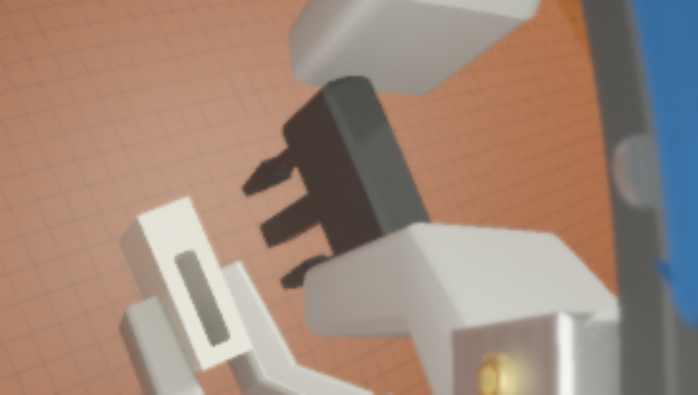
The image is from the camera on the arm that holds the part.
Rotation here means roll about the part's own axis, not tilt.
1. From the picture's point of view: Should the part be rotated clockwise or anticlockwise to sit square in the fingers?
Clockwise
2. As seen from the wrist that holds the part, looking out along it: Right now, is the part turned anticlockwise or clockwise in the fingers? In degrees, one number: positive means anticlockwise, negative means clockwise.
21
